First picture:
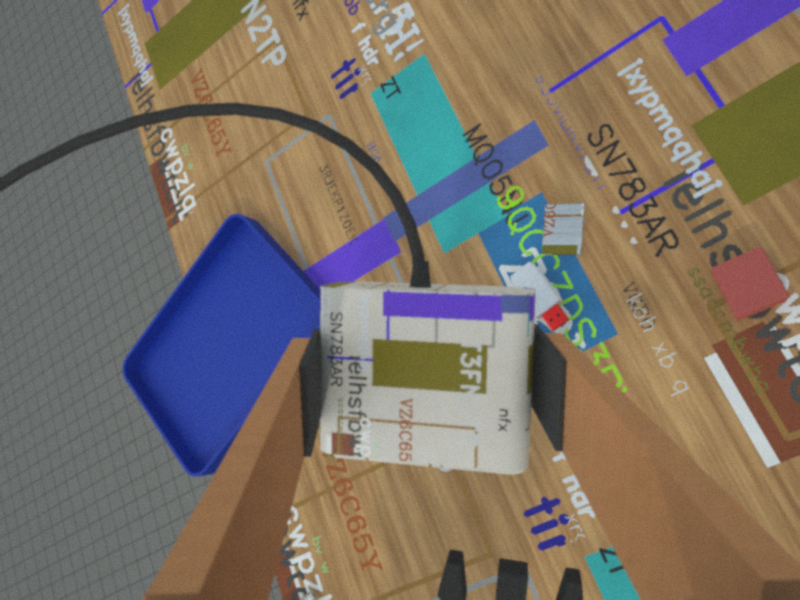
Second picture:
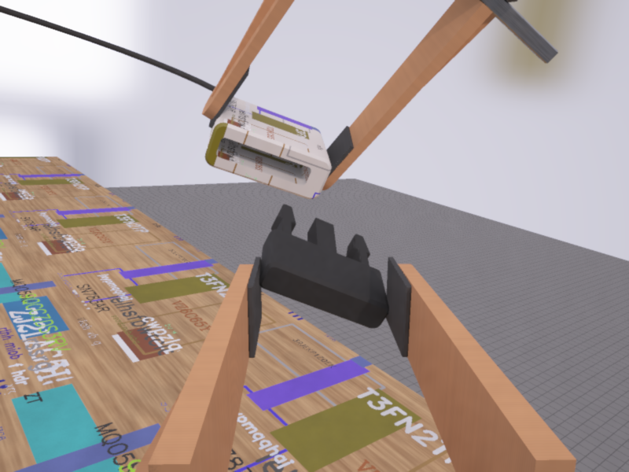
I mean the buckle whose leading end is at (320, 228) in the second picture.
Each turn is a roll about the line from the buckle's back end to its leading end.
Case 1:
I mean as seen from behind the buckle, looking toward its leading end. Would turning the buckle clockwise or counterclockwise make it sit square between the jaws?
counterclockwise
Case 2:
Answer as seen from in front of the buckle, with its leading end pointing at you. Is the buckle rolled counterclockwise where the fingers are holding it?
yes
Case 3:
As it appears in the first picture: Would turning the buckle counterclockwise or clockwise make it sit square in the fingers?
clockwise
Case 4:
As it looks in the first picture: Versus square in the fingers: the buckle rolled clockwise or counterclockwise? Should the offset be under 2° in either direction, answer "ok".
counterclockwise
